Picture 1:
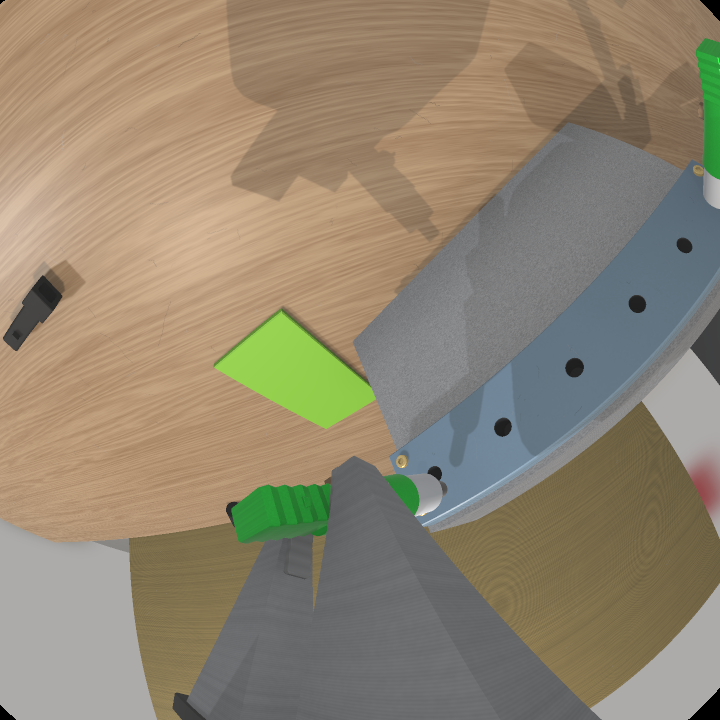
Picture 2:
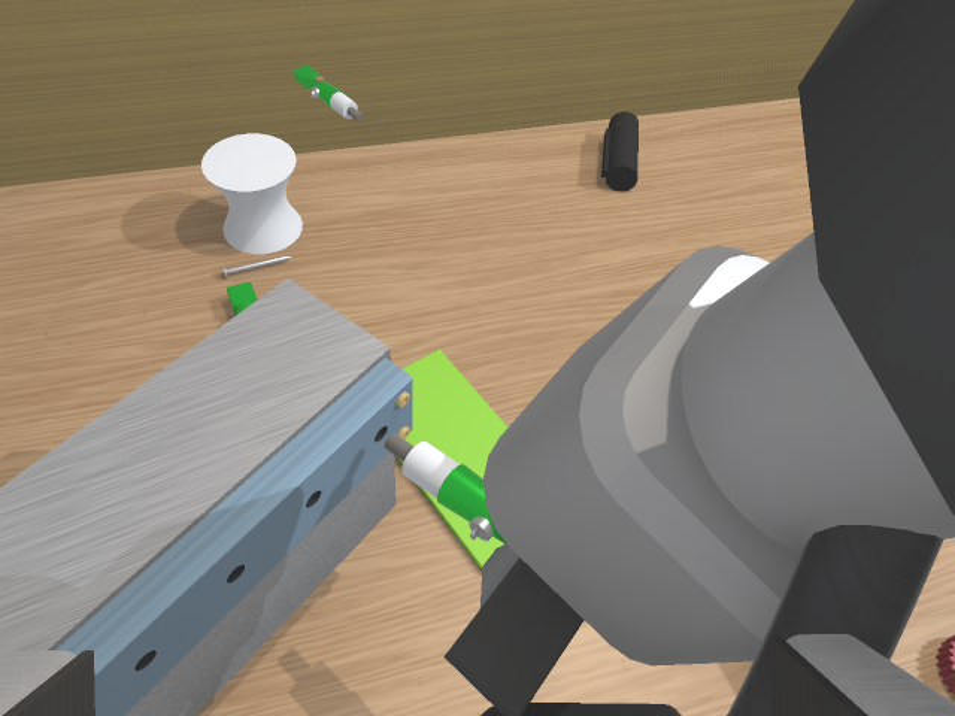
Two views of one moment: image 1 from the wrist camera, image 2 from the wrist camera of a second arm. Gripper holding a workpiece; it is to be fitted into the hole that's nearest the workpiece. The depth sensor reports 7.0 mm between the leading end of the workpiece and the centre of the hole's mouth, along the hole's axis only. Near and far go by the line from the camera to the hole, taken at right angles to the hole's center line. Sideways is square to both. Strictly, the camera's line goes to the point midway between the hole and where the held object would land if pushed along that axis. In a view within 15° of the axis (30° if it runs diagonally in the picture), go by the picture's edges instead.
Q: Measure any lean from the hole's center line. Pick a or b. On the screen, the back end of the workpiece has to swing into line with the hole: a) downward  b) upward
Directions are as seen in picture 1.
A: b
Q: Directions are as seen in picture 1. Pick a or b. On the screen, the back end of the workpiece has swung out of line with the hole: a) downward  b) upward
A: a
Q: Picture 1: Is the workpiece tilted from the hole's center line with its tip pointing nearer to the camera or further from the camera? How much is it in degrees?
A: further, 3°
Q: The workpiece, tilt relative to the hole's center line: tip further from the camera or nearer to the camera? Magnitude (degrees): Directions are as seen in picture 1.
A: further, 3°
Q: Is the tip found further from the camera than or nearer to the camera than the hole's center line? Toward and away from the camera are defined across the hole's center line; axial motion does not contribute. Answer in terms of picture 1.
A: nearer
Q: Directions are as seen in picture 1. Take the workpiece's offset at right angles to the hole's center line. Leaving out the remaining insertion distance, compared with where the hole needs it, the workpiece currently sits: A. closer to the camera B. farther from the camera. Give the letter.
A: A
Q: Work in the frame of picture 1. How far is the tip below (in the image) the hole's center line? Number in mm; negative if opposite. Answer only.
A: 5.1
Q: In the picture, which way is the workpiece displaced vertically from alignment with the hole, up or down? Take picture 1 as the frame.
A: Down
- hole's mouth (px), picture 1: (434, 474)
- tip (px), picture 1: (440, 489)
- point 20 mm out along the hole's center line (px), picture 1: (399, 473)
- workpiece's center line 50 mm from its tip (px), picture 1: (318, 511)
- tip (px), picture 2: (390, 441)
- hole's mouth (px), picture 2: (381, 434)
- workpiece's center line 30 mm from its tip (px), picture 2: (468, 495)
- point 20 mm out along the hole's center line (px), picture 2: (430, 470)
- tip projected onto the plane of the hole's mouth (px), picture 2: (372, 428)
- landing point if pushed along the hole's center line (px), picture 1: (450, 488)
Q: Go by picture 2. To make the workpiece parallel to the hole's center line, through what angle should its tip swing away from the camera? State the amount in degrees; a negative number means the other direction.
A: -5
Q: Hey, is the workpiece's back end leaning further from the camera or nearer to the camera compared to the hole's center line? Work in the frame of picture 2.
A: nearer
